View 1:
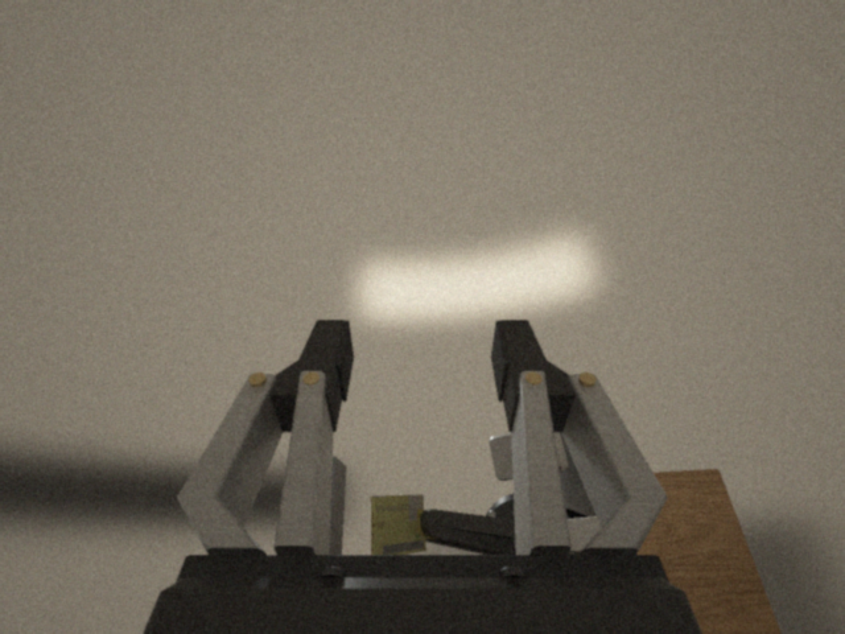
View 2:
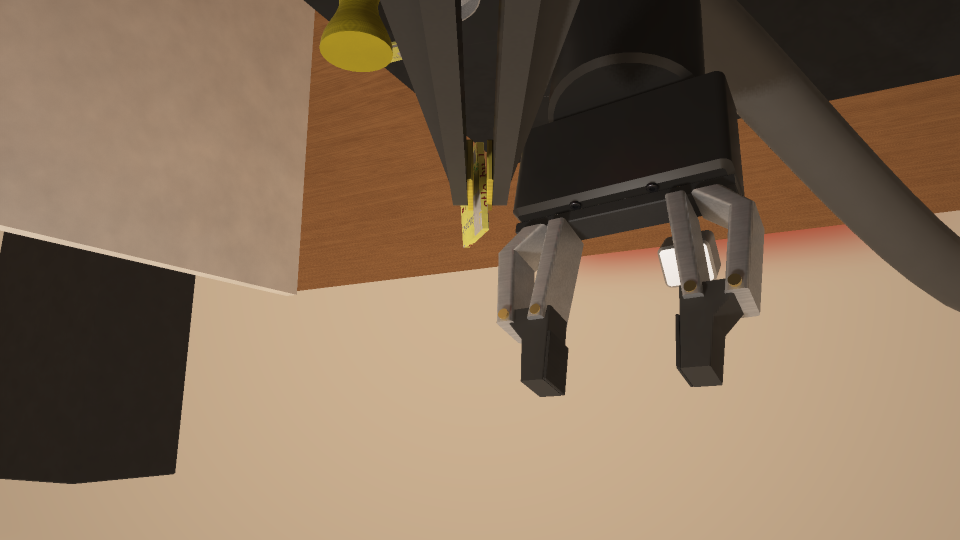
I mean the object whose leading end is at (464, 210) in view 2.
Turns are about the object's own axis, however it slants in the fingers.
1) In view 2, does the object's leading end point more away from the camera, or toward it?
Away
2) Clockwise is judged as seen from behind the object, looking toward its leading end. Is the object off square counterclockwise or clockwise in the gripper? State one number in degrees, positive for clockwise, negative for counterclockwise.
-4
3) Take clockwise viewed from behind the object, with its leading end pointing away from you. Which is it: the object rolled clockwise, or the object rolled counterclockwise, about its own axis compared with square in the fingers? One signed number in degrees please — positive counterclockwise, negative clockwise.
+4
